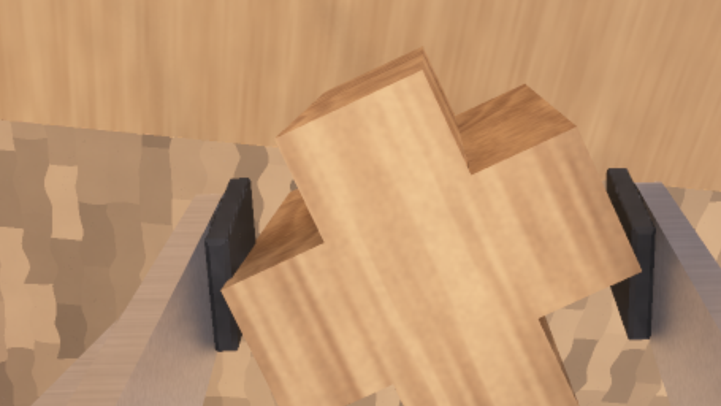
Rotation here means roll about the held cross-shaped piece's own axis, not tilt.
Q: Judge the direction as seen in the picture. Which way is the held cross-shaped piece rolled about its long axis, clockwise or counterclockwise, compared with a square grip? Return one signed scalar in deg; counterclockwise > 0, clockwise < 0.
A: 23
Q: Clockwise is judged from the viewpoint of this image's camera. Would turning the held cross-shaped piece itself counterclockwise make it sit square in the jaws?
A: no
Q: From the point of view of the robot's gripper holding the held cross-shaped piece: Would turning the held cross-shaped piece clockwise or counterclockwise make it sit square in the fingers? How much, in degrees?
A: clockwise, 23°
